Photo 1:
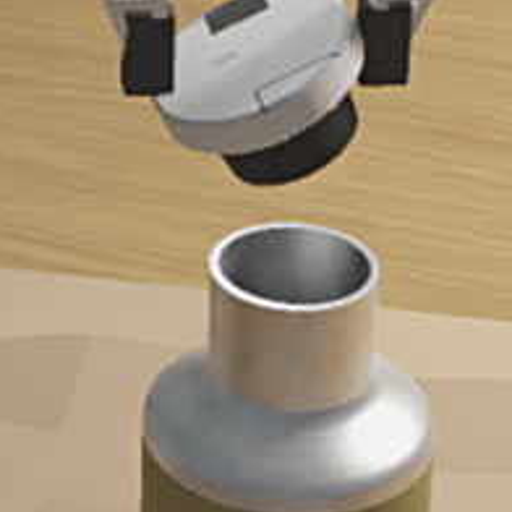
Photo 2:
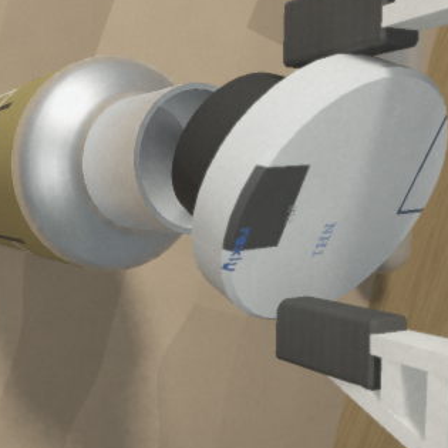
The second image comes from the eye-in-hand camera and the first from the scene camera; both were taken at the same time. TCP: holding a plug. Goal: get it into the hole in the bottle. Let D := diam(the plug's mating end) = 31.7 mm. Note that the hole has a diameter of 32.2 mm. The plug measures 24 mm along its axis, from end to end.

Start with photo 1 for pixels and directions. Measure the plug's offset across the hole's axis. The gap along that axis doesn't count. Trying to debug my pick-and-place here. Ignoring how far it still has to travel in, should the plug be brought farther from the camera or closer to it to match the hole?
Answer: Closer
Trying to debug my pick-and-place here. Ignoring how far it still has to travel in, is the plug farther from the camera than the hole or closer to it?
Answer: Farther
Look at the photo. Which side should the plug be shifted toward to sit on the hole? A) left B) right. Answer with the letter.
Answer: B
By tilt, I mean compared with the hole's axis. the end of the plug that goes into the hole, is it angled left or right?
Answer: right
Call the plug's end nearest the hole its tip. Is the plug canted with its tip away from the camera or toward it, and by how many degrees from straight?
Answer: Tip away from the camera, 10°
